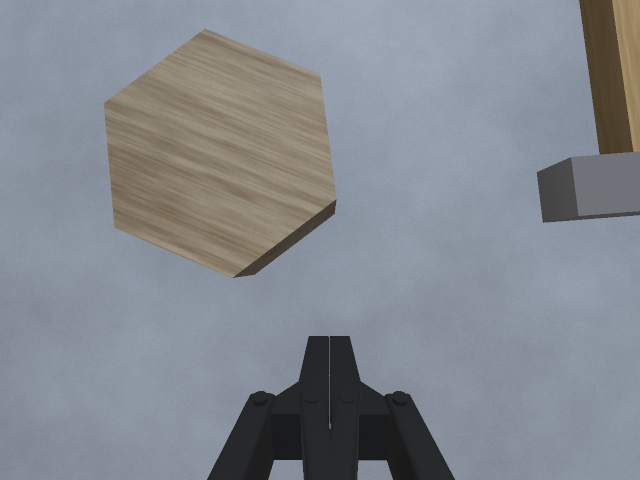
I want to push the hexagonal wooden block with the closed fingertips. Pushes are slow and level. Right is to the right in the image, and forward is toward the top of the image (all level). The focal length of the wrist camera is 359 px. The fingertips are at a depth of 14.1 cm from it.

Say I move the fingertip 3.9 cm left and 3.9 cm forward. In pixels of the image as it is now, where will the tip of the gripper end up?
(231, 256)

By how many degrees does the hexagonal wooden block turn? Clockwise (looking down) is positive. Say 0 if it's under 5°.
17

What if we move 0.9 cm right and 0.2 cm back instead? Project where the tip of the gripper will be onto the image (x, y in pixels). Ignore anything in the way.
(352, 360)

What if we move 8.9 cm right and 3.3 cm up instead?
(633, 385)
